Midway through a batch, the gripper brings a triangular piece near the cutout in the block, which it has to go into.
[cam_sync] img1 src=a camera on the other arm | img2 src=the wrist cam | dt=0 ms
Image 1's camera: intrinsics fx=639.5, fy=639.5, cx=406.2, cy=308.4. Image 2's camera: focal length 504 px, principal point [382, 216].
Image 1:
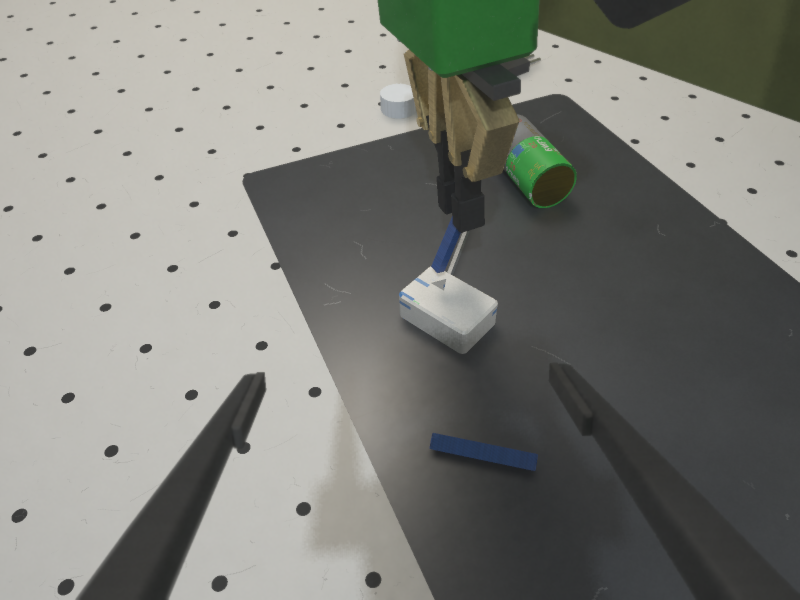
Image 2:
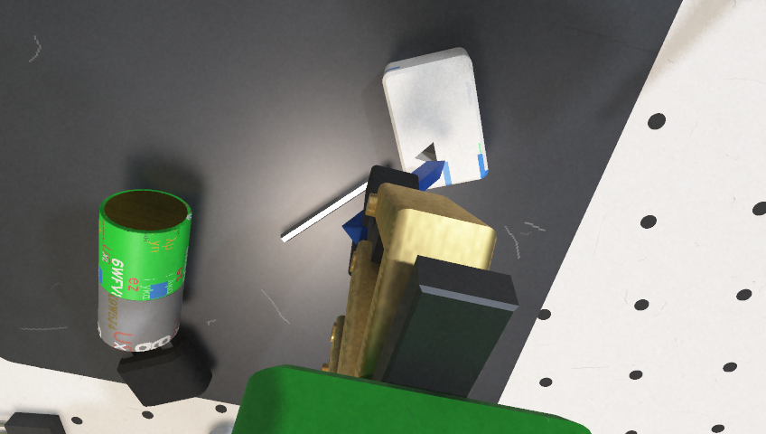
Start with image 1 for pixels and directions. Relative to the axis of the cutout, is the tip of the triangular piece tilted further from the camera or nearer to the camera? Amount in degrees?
24° nearer
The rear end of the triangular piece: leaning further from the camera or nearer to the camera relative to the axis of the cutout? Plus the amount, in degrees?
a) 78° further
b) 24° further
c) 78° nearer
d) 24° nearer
b
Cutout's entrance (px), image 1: [440, 284]
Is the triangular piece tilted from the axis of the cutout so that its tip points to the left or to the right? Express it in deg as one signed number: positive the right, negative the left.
-20
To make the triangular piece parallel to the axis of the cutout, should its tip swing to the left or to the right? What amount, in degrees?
20° right
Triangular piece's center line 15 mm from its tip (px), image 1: [448, 245]
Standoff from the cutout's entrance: 12 mm
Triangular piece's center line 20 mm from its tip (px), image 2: [406, 191]
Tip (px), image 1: [437, 271]
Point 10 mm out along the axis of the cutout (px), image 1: [440, 270]
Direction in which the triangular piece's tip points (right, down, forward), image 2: [0.56, -0.46, 0.69]
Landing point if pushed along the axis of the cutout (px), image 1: [436, 286]
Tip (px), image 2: [437, 166]
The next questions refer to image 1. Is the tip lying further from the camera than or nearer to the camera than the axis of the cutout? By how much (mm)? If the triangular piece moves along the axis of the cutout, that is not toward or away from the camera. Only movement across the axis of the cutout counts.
2 mm nearer
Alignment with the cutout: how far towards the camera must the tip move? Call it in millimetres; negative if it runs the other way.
-2
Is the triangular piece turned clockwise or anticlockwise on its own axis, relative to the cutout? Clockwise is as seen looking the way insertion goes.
Clockwise
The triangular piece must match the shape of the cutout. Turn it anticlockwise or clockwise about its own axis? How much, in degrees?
28° anticlockwise
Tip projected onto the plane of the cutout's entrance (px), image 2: [436, 153]
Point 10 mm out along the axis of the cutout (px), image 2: [429, 165]
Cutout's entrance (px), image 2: [428, 155]
